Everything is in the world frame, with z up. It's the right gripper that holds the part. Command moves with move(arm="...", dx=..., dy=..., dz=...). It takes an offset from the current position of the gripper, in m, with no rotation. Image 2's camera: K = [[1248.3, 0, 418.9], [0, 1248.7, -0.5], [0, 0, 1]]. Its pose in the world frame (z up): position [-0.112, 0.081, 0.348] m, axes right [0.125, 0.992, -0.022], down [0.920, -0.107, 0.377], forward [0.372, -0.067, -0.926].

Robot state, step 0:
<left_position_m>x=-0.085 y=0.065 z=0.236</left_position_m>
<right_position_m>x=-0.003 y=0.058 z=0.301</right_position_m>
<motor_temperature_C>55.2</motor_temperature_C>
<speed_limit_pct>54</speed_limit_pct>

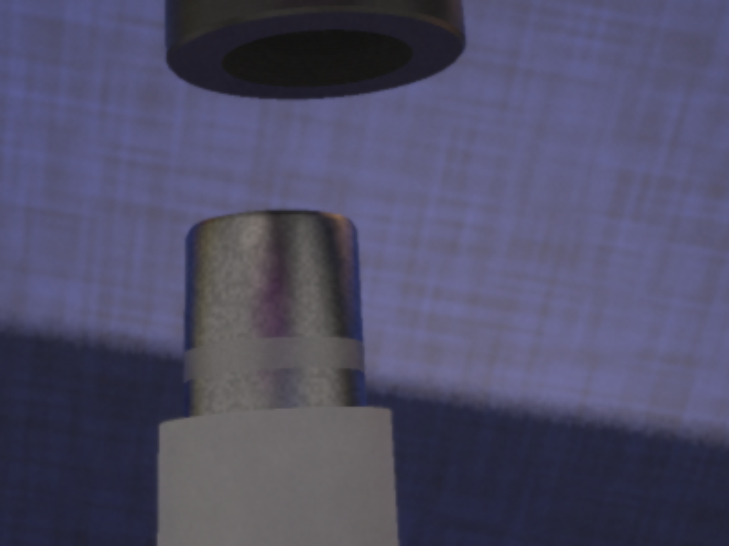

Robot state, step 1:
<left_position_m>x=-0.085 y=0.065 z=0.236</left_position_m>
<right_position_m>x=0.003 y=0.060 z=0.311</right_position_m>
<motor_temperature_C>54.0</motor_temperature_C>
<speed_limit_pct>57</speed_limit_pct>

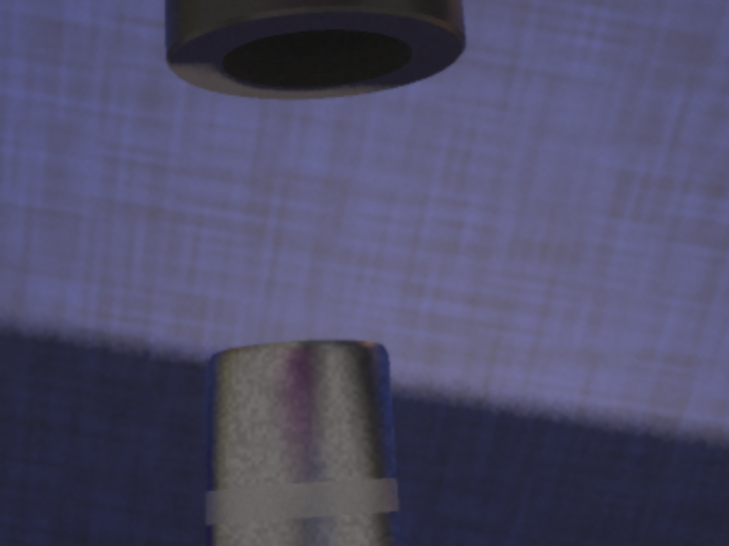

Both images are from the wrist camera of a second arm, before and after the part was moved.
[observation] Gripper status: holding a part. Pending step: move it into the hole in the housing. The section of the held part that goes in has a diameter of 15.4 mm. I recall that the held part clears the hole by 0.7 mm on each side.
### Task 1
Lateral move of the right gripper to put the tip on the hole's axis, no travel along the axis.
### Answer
move(arm="right", dx=-0.003, dy=0.004, dz=0.003)
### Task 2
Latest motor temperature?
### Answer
54.0 C
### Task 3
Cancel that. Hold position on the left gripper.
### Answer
move(arm="left", dx=0.000, dy=0.000, dz=0.000)
